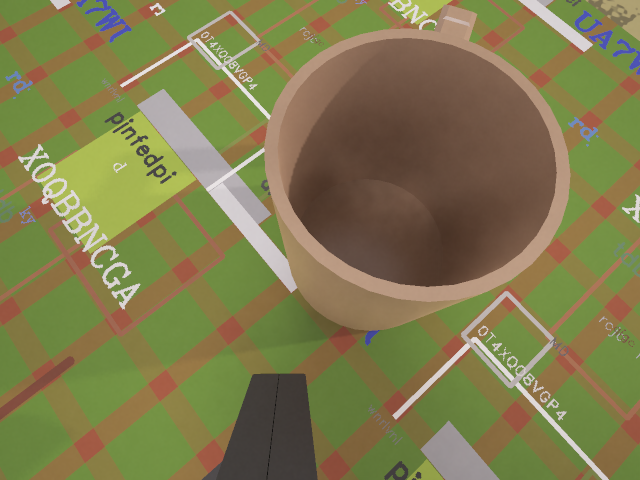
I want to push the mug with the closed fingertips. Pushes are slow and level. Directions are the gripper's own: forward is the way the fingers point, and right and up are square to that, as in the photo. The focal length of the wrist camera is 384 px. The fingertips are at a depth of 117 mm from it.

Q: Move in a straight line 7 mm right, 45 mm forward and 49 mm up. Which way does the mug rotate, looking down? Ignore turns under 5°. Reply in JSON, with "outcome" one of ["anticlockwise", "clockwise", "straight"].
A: {"outcome": "clockwise"}
